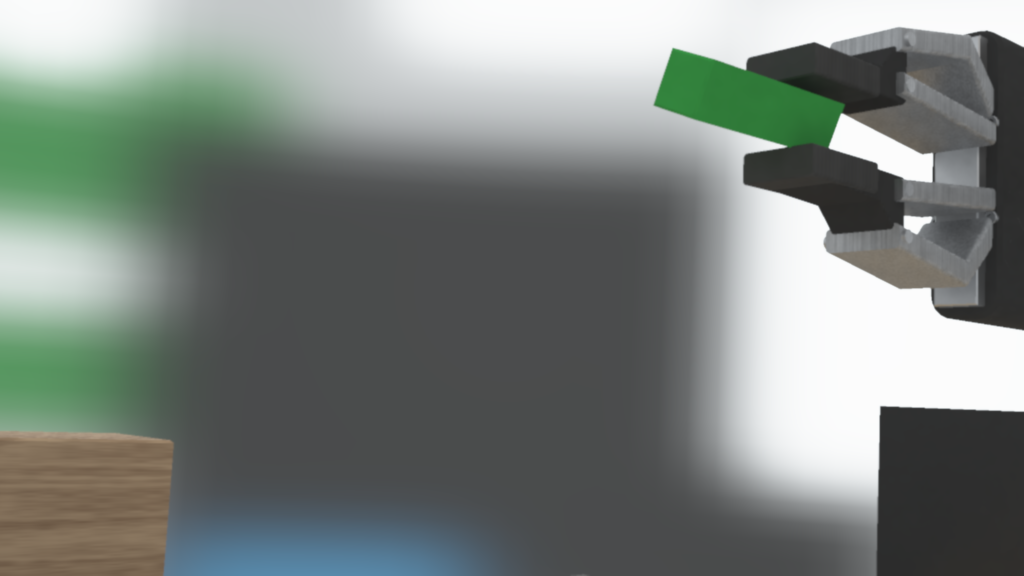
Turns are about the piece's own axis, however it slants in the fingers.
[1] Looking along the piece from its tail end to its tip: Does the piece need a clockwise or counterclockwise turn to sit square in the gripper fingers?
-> Clockwise
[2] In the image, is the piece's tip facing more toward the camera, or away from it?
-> Toward
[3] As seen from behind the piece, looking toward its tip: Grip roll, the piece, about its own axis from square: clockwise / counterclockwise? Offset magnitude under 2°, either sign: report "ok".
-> Counterclockwise
